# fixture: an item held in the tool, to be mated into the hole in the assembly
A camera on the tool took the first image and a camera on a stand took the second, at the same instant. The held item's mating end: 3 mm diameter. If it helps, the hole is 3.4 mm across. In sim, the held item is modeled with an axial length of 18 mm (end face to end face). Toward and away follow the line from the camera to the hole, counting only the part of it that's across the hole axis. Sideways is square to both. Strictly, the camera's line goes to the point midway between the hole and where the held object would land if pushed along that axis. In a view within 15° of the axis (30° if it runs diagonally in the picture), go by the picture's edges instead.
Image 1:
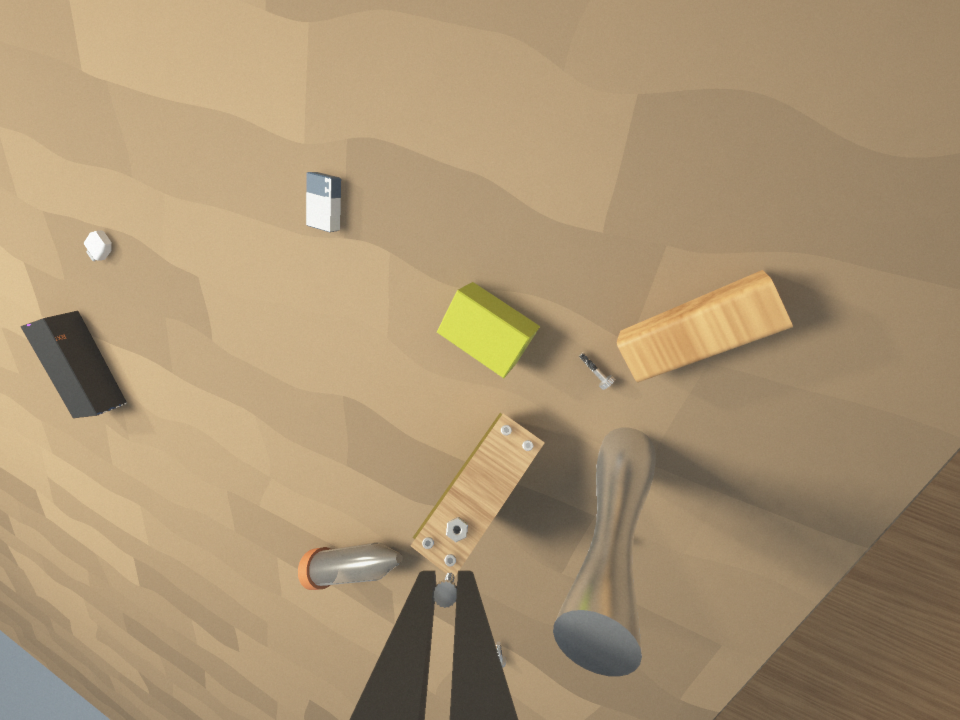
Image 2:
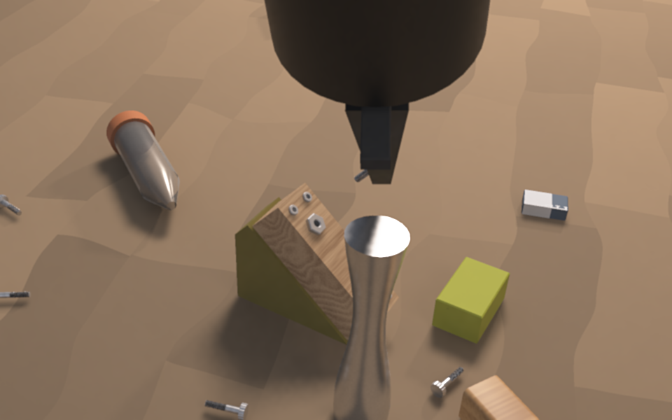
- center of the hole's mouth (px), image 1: [456, 530]
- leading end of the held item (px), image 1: [450, 576]
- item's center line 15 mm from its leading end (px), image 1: [446, 591]
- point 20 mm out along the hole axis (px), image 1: [454, 538]
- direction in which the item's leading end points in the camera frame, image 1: [0.01, 0.20, 0.98]
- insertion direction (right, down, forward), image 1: [0.00, 0.21, 0.98]
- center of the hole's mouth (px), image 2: [317, 223]
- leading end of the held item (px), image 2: [356, 179]
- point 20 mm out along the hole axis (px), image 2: [344, 205]
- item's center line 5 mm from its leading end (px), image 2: [364, 174]
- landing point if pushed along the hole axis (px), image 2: [302, 216]
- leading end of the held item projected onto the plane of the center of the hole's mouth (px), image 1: [456, 551]

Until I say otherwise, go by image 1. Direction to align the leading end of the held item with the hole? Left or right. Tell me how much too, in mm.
right, 0.1 mm

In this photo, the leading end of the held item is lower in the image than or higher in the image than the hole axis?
lower

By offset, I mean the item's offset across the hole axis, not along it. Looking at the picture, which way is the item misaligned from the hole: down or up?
Down
